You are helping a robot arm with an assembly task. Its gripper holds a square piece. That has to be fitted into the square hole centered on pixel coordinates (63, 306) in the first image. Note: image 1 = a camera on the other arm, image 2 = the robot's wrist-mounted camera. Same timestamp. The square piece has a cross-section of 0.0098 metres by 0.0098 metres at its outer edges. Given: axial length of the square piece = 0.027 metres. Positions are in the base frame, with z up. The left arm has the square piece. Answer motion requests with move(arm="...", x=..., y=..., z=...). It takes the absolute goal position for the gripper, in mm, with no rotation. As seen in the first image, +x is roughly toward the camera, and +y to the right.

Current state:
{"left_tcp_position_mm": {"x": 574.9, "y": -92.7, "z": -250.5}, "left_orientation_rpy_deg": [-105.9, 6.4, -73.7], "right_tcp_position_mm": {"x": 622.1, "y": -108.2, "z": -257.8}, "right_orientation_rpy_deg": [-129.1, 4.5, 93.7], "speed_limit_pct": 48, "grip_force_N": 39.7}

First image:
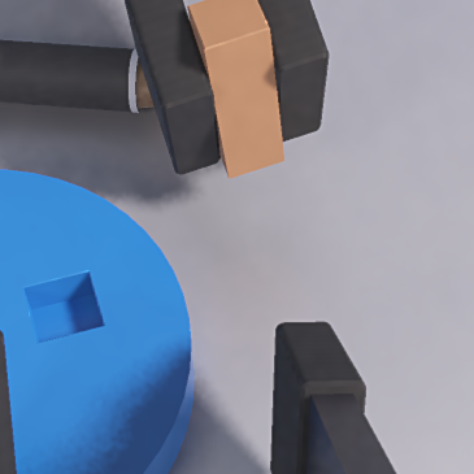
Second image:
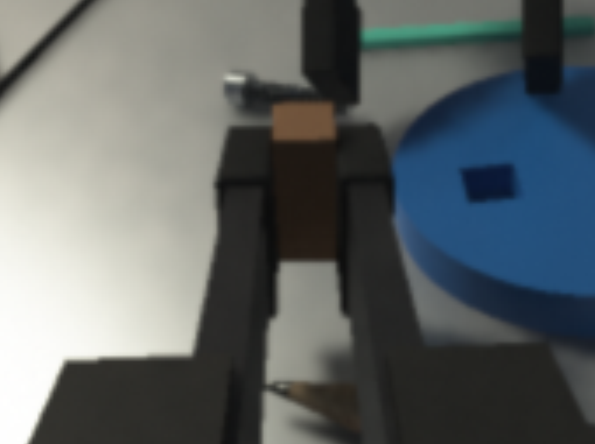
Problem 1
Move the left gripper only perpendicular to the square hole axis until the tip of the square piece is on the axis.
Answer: move(arm="left", x=602.6, y=-123.4, z=-250.5)
